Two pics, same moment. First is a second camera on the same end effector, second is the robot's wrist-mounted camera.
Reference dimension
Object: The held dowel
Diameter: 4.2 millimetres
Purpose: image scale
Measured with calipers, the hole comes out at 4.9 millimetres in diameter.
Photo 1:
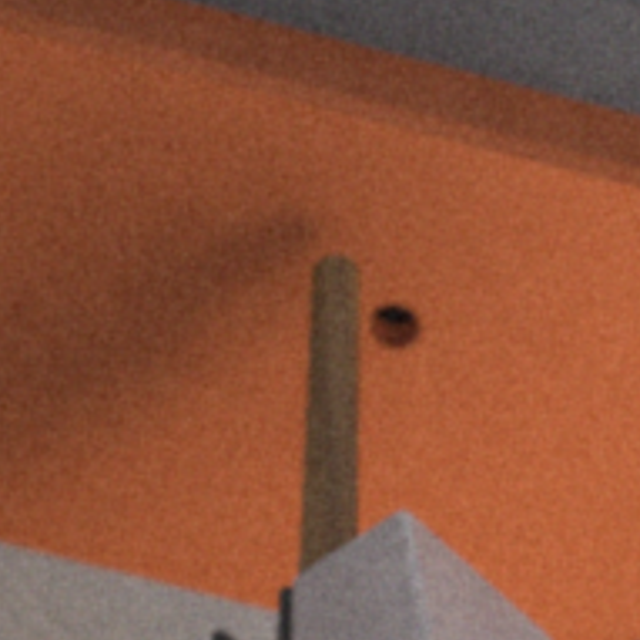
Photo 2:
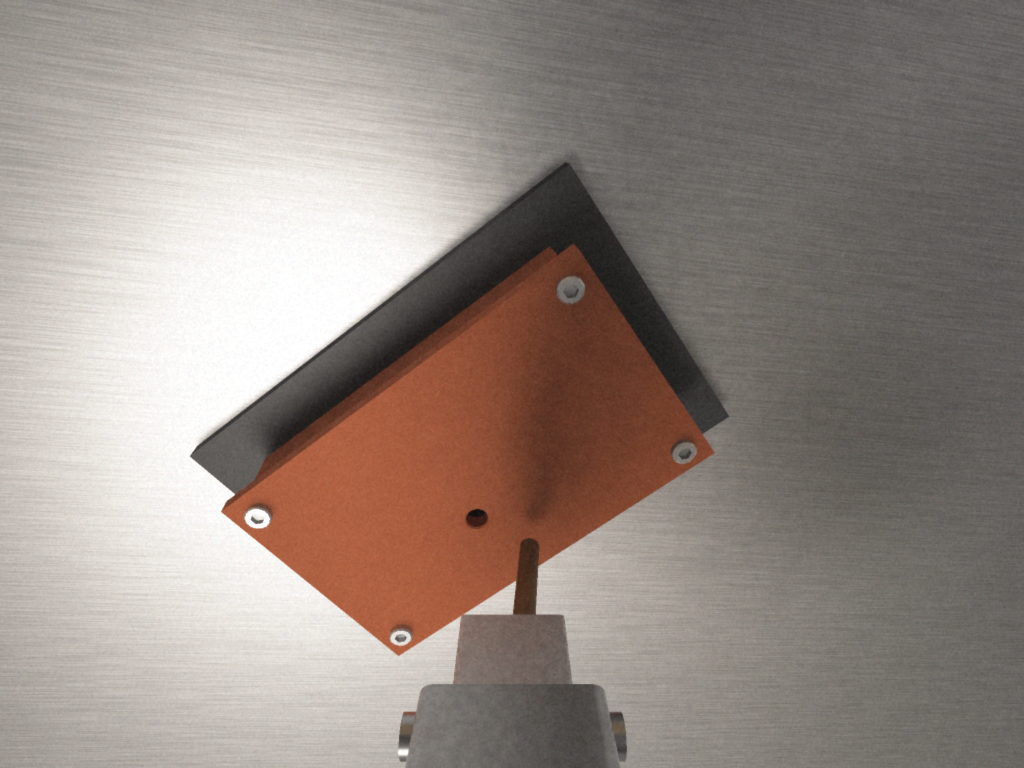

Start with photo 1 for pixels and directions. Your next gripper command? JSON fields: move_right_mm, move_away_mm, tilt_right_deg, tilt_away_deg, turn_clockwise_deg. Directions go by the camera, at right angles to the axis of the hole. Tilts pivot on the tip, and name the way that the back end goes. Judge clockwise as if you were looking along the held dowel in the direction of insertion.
{"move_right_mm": 5.7, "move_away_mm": 9.8, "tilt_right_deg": -4, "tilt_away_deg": -11, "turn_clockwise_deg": 0}
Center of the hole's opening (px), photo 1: (393, 328)
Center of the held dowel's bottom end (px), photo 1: (335, 270)
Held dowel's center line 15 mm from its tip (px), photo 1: (332, 404)
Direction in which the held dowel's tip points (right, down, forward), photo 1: [0.02, -0.53, 0.85]
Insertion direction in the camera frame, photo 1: [0.08, -0.36, 0.93]
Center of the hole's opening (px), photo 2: (477, 519)
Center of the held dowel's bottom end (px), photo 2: (529, 545)
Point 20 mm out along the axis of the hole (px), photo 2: (483, 581)
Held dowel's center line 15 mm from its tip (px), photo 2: (526, 590)
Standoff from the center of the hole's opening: 7 mm
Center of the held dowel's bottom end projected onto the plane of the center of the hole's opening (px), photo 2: (525, 526)
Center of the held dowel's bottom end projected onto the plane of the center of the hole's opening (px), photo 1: (341, 230)
